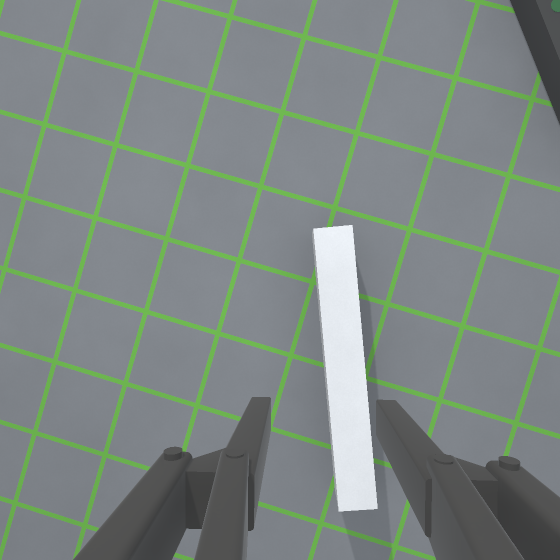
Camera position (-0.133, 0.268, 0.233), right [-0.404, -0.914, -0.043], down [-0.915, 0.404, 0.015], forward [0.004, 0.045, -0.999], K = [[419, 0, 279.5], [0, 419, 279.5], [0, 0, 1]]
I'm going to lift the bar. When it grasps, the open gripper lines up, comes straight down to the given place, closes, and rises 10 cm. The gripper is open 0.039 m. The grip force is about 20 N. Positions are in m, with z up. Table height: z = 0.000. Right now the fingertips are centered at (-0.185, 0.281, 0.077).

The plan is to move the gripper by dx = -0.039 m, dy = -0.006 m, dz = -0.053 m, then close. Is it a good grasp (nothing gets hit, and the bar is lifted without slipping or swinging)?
No

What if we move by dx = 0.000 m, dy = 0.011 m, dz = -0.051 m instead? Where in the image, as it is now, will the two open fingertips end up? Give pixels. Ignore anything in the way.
(258, 389) and (336, 391)

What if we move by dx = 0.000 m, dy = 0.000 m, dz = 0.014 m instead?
(268, 429) and (383, 432)

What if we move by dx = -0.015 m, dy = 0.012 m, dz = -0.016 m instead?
(261, 447) and (356, 449)

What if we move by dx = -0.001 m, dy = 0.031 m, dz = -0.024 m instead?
(211, 425) and (300, 427)
